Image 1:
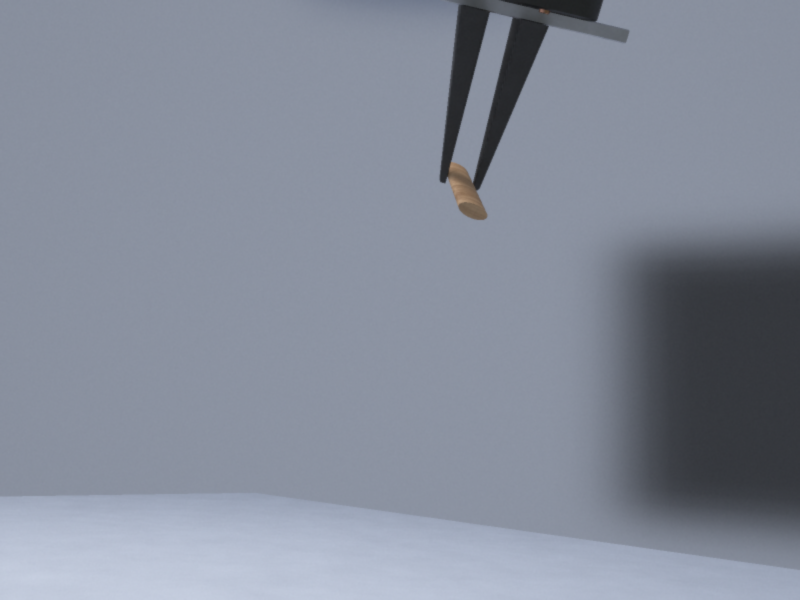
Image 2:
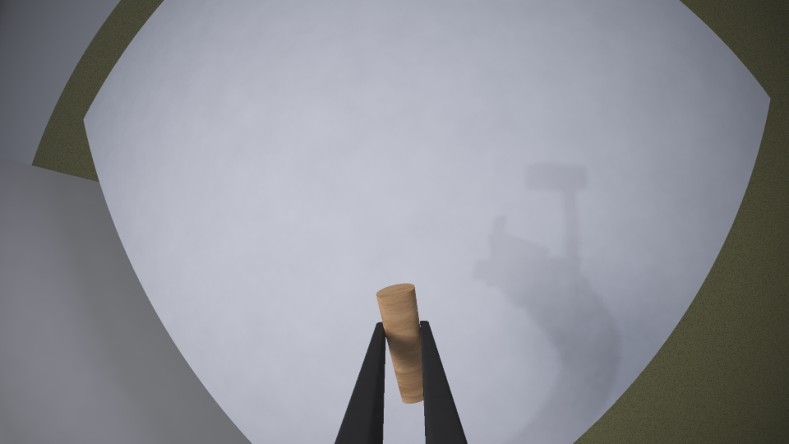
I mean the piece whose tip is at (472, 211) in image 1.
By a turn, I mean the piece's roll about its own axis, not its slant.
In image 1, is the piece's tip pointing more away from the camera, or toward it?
Toward
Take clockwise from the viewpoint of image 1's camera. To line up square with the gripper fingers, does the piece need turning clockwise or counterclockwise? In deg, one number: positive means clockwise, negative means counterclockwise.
-12.3
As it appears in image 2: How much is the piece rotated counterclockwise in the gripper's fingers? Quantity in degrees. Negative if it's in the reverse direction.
12.3
